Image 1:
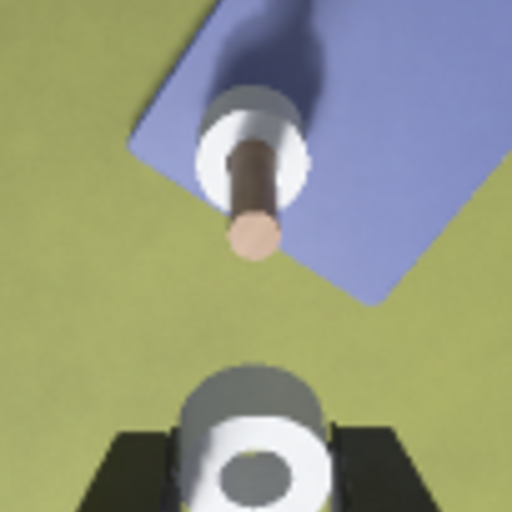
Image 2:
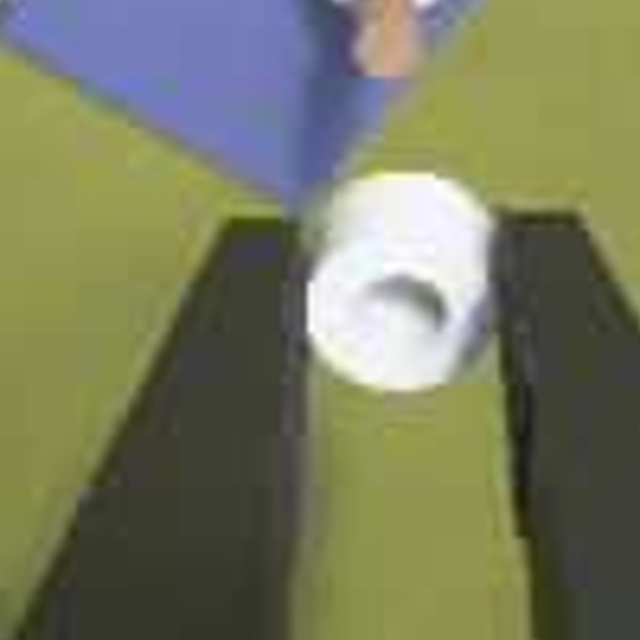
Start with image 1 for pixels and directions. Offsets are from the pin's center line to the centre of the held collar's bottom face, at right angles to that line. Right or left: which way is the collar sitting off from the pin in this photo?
left

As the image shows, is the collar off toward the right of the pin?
No

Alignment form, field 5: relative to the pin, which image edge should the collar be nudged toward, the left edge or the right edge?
Right edge

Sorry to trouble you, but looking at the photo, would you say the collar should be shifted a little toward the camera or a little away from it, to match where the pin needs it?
toward

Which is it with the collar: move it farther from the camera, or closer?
Move it closer to the camera, 3 mm.
